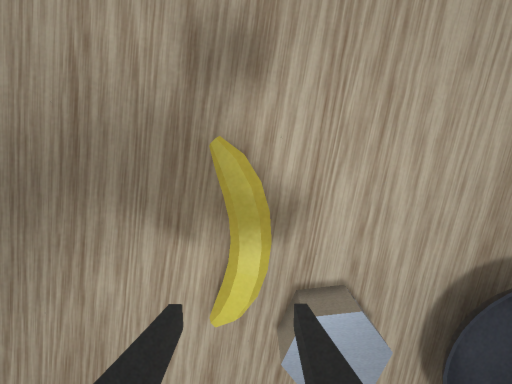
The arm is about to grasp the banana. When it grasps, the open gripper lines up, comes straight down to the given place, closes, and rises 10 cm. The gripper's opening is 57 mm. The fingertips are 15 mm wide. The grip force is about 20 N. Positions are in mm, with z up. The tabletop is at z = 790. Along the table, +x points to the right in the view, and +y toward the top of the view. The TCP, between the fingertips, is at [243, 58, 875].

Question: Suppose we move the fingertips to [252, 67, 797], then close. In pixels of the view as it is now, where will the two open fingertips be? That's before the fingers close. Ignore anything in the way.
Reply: [221, 245] and [291, 244]

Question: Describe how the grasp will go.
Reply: It's held firmly, and lifts cleanly.

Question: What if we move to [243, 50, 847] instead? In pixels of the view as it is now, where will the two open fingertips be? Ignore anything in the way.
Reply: [196, 299] and [287, 298]

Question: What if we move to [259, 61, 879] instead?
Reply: [213, 315] and [327, 314]

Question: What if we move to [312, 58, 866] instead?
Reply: [313, 305] and [417, 304]
